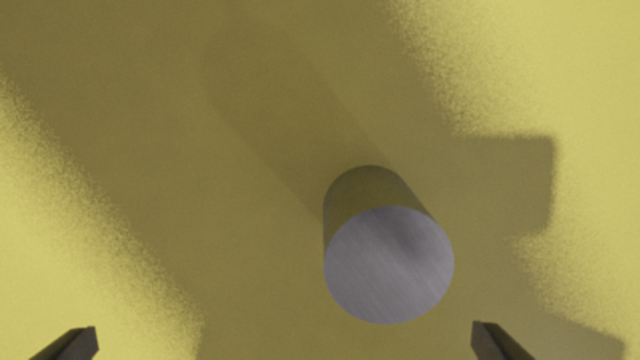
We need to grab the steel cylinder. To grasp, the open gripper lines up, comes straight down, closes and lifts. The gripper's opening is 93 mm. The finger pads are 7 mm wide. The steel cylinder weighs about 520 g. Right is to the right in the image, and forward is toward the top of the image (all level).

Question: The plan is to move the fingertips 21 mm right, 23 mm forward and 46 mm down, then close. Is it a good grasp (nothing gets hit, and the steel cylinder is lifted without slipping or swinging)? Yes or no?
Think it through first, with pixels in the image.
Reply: Open fingertips: (222, 195) and (490, 191)
Their height above the table: 32 mm
Way in: clear.
The fingers overlap it by 22 mm from their tips.
They meet a corner or a slope.
That's too steep for friction to hold.
Answer: No

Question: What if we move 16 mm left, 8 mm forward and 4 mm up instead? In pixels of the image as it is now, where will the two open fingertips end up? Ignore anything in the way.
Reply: (13, 317) and (410, 312)
